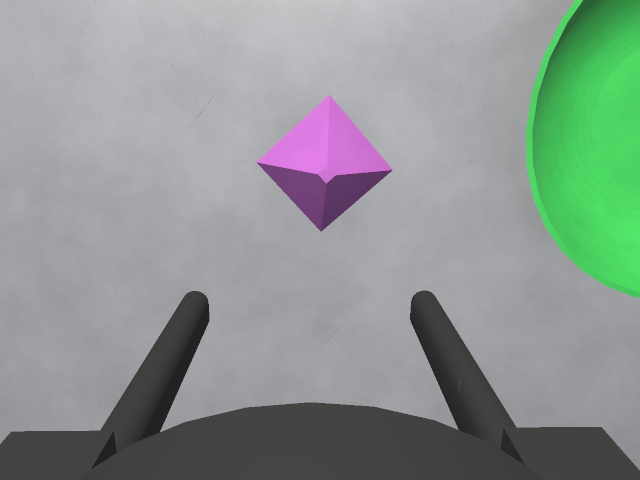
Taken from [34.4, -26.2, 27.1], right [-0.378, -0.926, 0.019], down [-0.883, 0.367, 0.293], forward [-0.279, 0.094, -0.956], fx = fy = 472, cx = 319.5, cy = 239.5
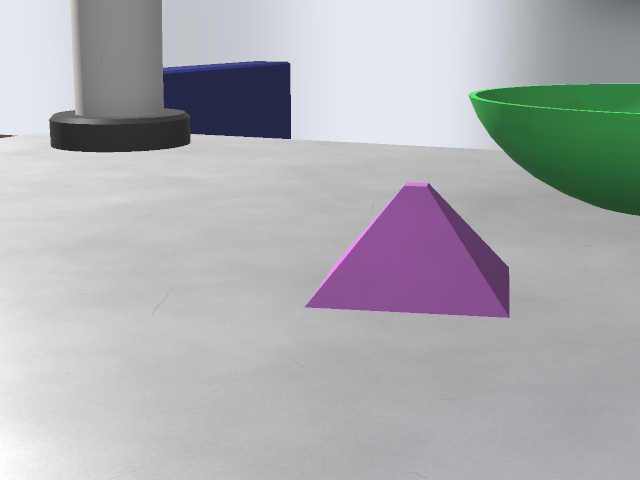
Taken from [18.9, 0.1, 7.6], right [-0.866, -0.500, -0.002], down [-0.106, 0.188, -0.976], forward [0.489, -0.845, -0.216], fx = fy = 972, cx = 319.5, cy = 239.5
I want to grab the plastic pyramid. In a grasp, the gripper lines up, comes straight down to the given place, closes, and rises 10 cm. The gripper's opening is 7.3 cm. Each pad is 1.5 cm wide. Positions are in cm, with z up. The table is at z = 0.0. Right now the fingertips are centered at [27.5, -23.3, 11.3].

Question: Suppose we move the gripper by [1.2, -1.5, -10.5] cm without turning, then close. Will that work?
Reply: No.

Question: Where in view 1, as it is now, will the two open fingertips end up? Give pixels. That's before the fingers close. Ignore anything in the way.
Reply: [261, 200] and [389, 200]

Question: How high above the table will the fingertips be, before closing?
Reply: 0.7 cm

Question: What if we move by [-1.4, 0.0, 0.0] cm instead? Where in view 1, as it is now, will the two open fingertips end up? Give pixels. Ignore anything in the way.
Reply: [226, 339] and [421, 339]

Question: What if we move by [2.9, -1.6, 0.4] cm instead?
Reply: [212, 224] and [429, 225]
